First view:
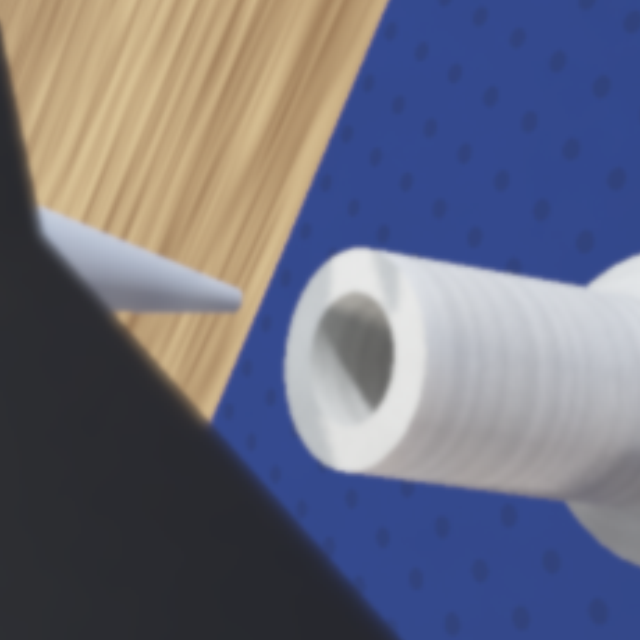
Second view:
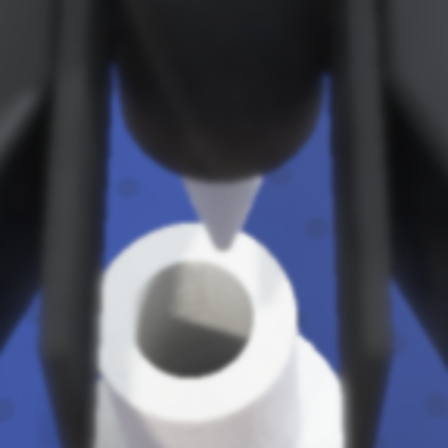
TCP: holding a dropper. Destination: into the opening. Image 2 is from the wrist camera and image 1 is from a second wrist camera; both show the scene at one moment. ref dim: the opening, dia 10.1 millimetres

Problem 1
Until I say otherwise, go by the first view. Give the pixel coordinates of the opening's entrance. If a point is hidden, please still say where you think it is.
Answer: (350,358)

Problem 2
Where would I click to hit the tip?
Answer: (234,301)

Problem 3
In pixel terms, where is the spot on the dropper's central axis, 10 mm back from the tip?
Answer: (112,275)

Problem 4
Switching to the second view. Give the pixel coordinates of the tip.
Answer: (222,242)

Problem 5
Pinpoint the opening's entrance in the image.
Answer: (192,318)

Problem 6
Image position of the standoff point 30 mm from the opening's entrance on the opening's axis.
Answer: (157,140)

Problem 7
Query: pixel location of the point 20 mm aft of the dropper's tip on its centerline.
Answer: (221,110)

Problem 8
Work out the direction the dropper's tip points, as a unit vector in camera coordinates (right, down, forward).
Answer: [0.00, 0.61, 0.79]

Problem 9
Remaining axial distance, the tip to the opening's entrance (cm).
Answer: 1.13 cm

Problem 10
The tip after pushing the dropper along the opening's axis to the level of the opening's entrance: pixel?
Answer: (231,302)

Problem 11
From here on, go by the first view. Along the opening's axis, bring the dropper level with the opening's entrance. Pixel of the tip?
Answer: (371,323)

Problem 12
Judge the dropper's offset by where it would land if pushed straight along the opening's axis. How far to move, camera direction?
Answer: 1.9 mm away from the camera.

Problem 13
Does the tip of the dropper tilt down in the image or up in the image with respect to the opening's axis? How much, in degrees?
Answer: 2 degrees down

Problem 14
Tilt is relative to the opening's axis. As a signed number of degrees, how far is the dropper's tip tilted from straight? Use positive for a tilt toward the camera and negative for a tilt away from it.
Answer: -3°

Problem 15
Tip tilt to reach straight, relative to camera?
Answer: 3° toward the camera.
